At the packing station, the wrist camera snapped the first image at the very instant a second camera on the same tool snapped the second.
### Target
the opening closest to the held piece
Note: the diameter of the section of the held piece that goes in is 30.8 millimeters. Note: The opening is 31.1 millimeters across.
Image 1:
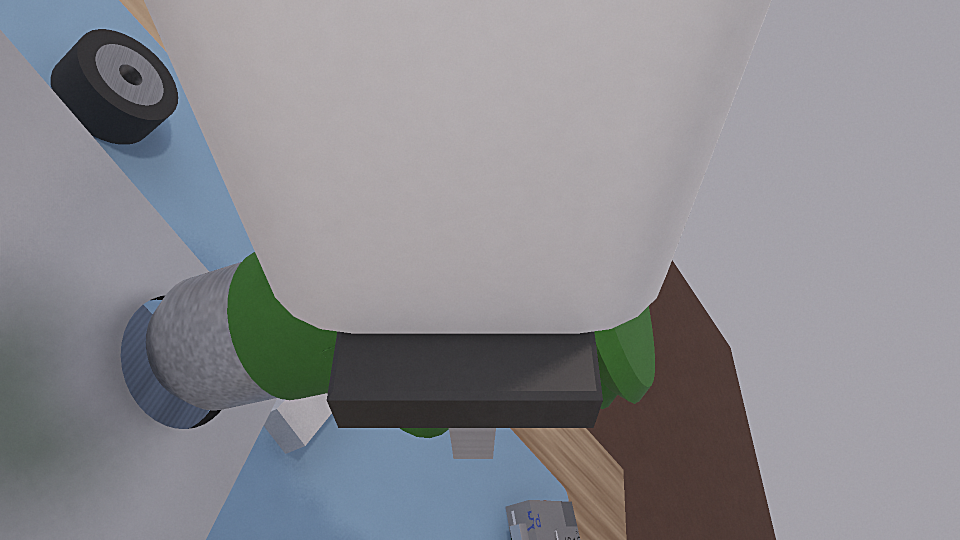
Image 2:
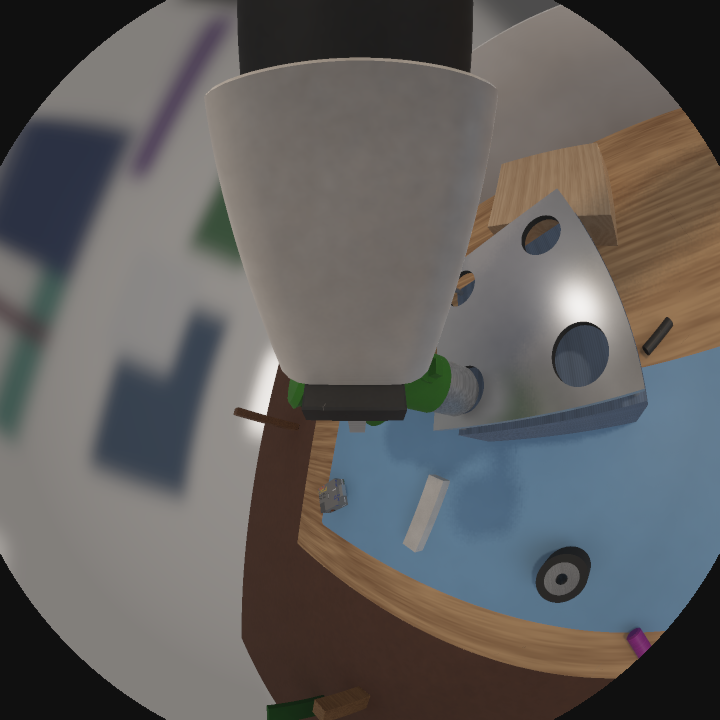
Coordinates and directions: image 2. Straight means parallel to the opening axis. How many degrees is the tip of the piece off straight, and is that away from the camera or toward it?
2.1°, toward the camera
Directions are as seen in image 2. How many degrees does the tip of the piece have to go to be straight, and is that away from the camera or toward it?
2.1°, away from the camera
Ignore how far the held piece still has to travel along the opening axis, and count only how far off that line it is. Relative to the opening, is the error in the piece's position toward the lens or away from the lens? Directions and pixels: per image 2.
Toward the lens
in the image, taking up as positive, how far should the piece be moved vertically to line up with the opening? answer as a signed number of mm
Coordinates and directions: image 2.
+2.4 mm
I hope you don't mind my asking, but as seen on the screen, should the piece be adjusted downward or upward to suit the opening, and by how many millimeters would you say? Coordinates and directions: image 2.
Upward, 2.4 mm
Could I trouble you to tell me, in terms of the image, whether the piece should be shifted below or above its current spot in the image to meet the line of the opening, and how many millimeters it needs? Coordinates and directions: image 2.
Above, 2.4 mm
